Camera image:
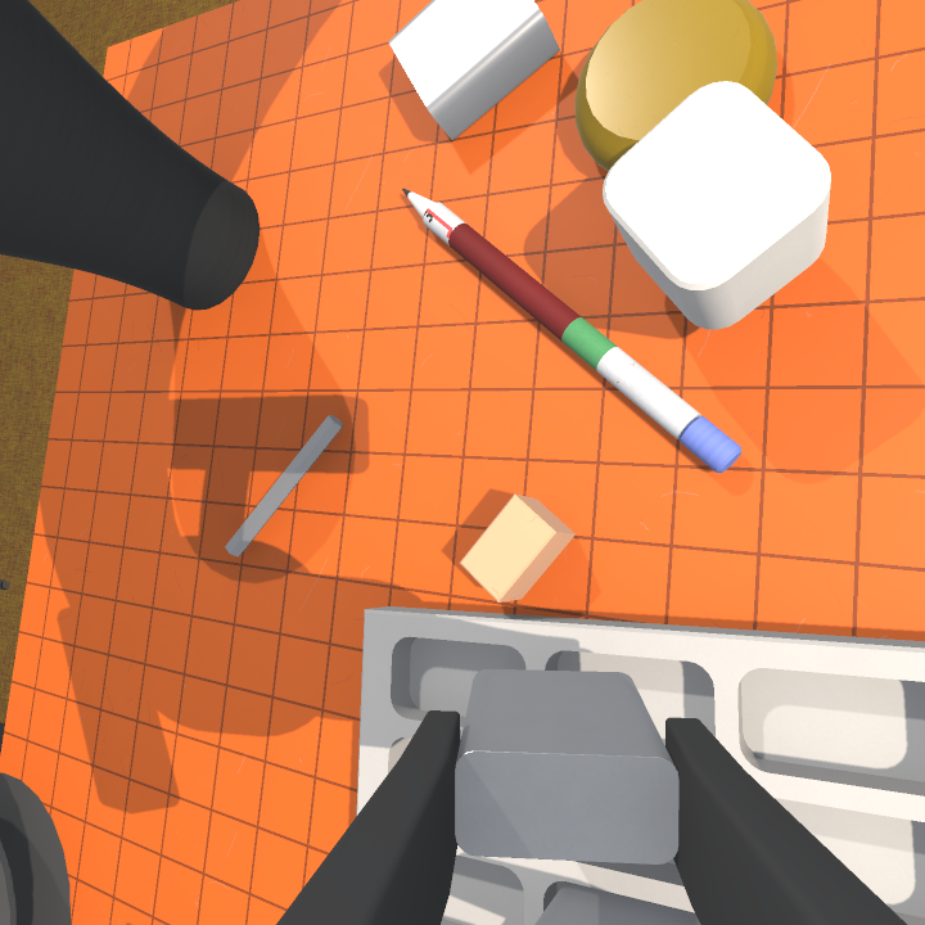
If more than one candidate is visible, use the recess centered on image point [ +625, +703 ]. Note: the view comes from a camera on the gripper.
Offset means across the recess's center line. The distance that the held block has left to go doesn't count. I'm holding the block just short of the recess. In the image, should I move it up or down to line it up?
down

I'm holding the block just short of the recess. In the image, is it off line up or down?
up

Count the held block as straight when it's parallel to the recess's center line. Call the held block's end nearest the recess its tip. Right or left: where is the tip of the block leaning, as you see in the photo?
left

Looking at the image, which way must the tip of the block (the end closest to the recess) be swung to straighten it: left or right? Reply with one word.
right

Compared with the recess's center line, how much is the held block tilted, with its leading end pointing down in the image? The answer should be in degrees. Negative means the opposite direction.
-9
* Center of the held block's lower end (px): (552, 709)
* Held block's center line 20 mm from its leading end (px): (557, 745)
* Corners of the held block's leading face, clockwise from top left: (472, 668), (634, 672), (634, 750), (472, 745)
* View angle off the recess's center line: 17°
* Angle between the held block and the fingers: 0°
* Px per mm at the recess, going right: 3.9
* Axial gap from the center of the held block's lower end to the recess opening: 20.5 mm
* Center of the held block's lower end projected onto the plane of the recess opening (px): (577, 693)
